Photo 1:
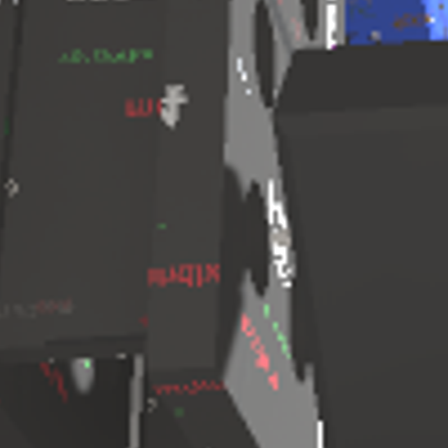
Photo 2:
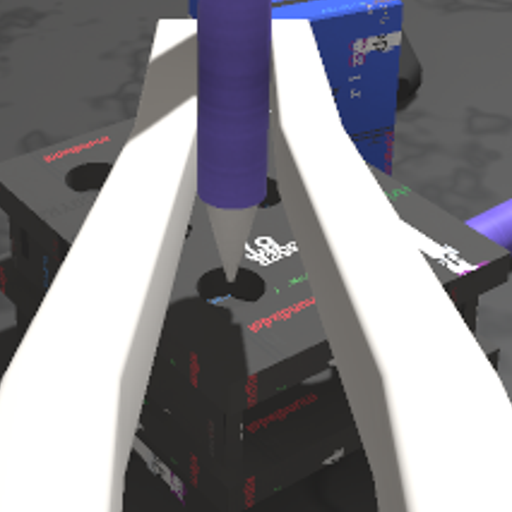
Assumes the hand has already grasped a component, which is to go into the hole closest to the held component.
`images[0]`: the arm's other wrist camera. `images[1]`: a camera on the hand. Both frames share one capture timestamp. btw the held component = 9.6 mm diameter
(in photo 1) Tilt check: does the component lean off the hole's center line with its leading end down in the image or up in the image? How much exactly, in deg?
0 degrees
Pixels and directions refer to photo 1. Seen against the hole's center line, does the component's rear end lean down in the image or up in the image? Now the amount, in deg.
0 degrees
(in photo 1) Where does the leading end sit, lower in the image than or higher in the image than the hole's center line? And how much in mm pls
0.0 mm
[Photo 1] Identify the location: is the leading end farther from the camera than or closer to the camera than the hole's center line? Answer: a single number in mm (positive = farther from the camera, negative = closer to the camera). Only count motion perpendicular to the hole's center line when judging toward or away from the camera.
-0.1
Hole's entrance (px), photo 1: [258, 239]
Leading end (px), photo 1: [271, 238]
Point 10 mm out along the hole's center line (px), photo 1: [375, 231]
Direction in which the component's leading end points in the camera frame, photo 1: [-1.00, 0.06, 0.03]
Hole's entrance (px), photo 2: [231, 286]
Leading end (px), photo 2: [230, 279]
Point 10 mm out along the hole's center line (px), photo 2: [231, 228]
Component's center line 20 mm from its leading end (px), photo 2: [232, 160]
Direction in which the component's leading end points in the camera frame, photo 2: [0.00, 0.89, 0.46]
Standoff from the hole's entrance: 1.2 mm
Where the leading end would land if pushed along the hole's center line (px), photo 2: [230, 286]
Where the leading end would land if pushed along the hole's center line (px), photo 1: [257, 239]
